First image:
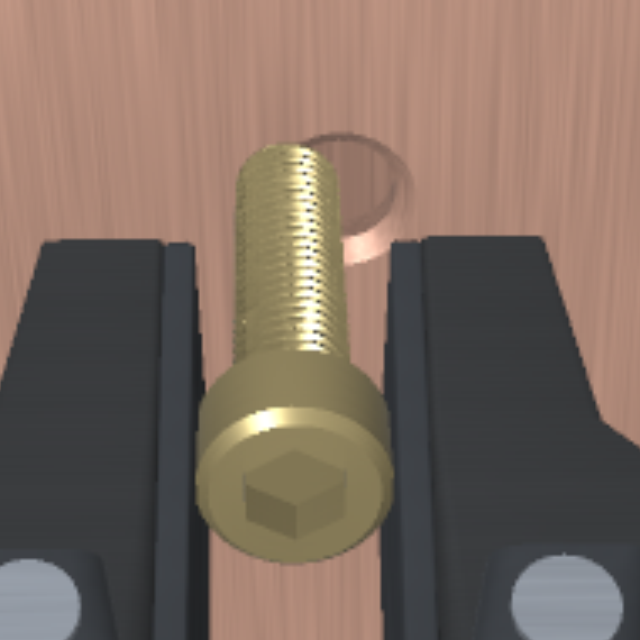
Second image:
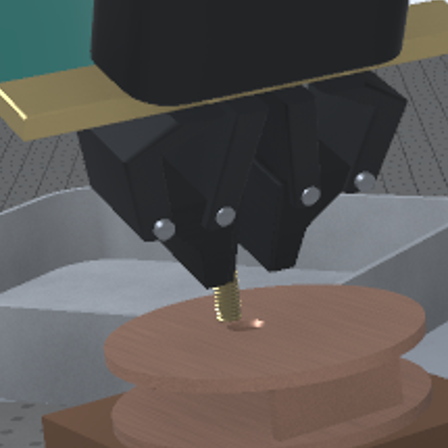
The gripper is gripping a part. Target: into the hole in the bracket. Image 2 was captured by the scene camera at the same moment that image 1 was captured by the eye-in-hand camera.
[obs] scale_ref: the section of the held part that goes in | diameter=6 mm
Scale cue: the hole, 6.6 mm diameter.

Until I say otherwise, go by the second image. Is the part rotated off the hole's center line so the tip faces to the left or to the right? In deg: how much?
0°
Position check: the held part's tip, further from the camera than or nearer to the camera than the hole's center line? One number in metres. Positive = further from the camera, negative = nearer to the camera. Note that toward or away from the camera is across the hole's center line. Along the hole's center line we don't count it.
0.0004
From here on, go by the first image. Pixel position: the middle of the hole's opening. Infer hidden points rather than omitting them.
[339, 200]
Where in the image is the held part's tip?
[286, 186]
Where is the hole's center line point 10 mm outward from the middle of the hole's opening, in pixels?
[343, 296]
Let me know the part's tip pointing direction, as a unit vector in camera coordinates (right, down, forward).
[-0.01, -0.60, 0.80]
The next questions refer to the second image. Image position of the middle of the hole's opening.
[246, 325]
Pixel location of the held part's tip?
[229, 318]
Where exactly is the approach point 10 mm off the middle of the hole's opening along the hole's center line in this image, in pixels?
[241, 283]
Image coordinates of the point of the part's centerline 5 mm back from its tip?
[227, 297]
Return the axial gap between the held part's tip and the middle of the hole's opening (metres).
0.0019
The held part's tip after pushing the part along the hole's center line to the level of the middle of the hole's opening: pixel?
[230, 326]
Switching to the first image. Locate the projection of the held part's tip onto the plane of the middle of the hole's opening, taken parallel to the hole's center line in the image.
[286, 168]
